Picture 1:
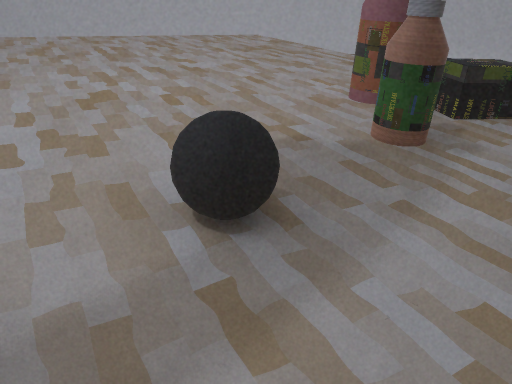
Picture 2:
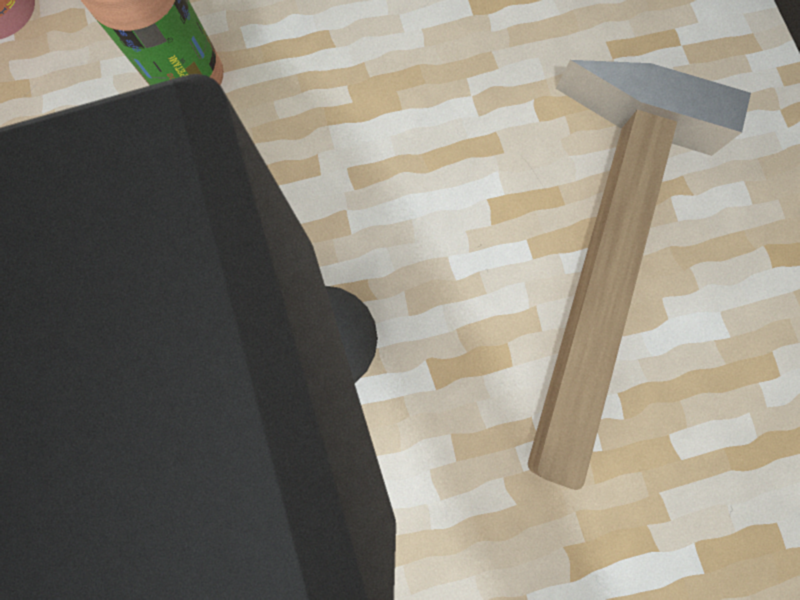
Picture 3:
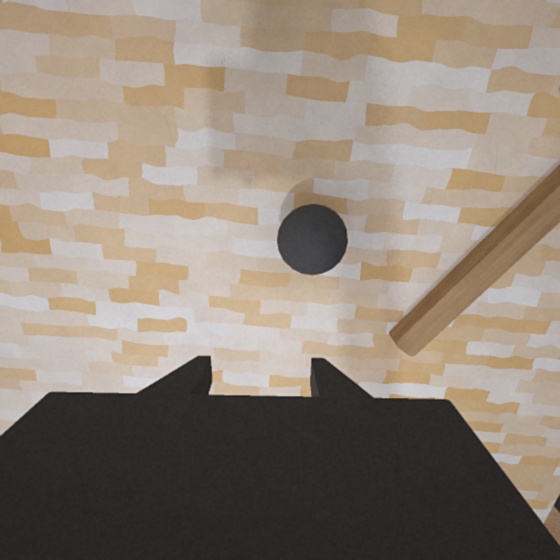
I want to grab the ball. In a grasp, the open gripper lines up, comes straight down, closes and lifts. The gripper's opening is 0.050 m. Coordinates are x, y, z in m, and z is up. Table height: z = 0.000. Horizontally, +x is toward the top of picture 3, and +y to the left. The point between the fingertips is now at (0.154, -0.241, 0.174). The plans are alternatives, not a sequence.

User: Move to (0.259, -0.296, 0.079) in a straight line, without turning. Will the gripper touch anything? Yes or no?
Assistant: No

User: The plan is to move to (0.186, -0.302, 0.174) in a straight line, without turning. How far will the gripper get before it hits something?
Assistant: All the way

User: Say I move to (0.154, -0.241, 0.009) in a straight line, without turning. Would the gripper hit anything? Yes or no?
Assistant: Yes
